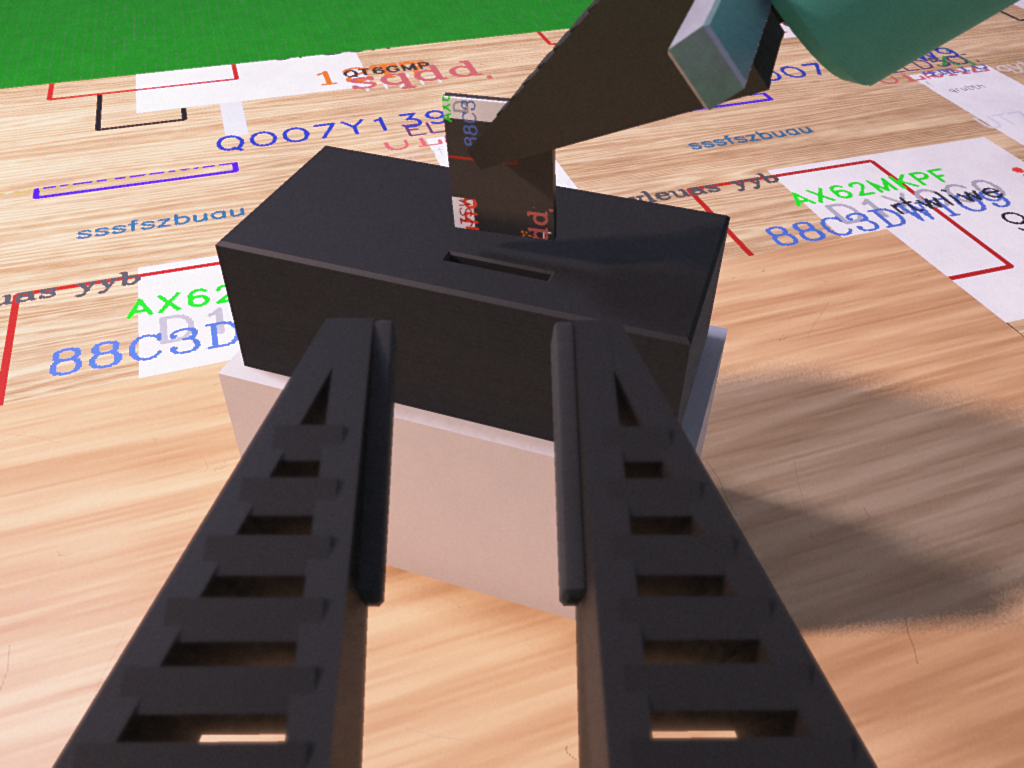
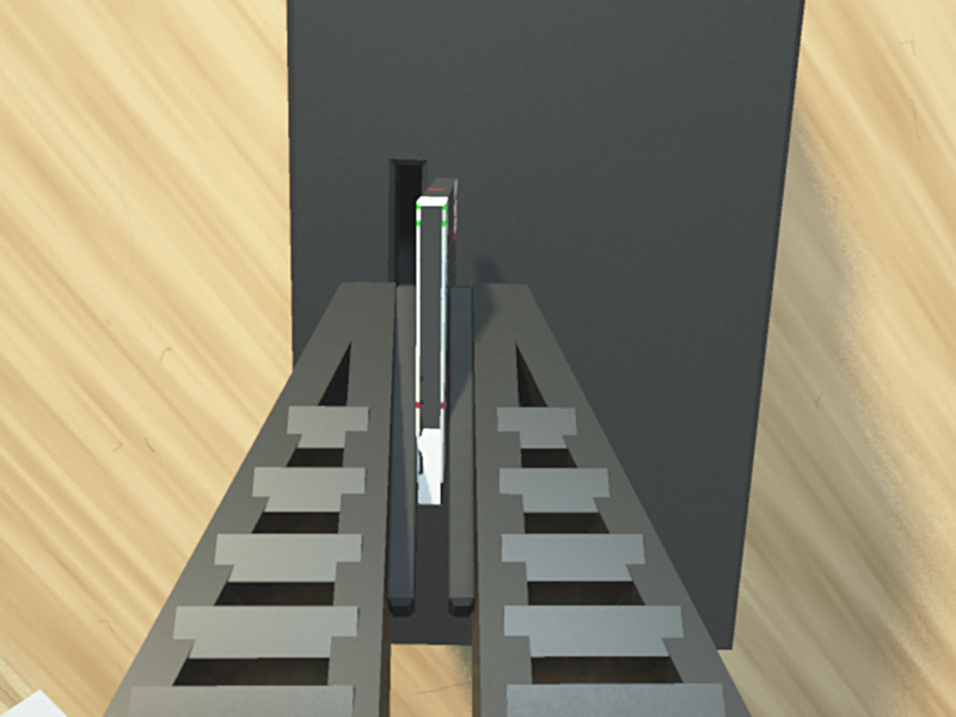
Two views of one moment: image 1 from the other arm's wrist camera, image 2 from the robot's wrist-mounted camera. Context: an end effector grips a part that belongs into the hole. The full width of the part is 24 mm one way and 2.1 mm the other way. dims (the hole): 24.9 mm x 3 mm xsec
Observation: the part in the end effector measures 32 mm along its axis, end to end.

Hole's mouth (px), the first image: (498, 265)
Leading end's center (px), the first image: (505, 232)
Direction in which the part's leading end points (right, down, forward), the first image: [0.05, 0.75, 0.66]
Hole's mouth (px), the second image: (406, 277)
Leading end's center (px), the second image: (445, 291)
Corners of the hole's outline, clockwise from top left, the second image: (394, 164), (422, 165), (418, 382), (392, 382)
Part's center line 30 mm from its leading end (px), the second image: (431, 353)
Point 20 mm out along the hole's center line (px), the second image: (397, 319)
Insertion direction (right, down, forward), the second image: [-0.02, -0.27, 0.96]
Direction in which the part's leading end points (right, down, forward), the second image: [0.01, -0.23, 0.97]
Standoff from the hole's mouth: 7 mm
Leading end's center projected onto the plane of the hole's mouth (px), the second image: (446, 279)
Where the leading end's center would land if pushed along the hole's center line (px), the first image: (505, 256)

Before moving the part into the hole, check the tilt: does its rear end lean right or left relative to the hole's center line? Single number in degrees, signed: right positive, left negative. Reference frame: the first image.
-3

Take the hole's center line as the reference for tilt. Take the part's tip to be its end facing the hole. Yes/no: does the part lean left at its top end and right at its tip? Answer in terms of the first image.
yes

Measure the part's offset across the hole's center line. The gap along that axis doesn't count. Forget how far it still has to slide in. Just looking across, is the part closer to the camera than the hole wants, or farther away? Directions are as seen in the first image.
farther away

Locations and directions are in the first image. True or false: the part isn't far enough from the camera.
False

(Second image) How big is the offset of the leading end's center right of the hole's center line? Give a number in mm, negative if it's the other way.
4
